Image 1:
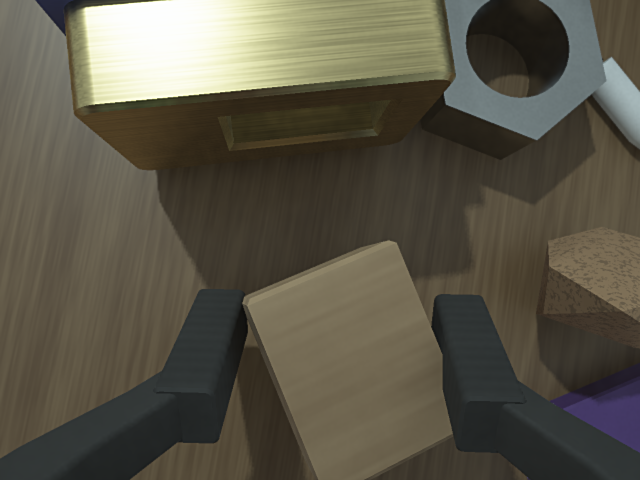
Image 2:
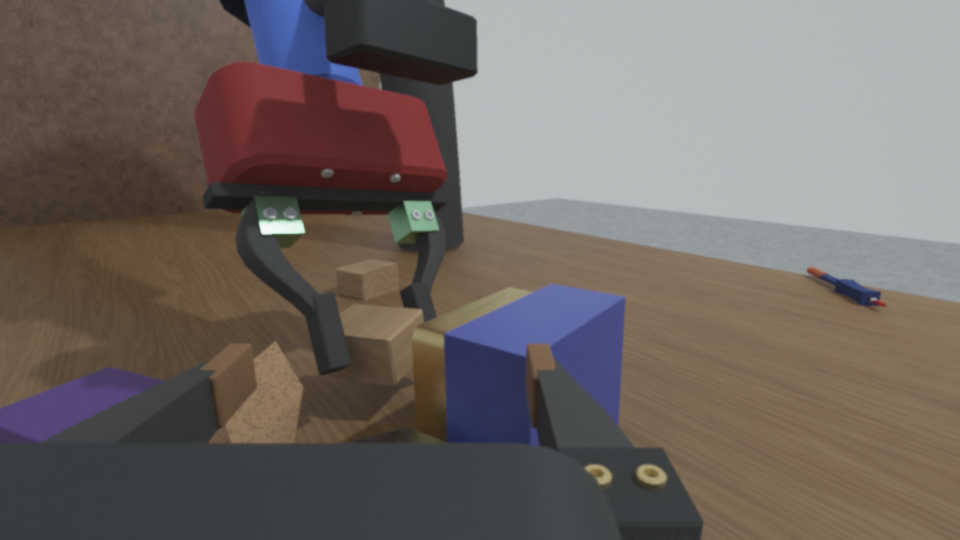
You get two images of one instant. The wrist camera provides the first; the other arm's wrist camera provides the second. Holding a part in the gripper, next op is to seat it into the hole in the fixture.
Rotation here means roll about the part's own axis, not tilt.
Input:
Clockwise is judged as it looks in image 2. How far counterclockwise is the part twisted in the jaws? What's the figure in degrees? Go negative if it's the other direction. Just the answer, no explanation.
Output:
15

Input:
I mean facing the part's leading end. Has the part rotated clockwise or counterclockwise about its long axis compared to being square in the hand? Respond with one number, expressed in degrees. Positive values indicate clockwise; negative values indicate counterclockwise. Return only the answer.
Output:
-15
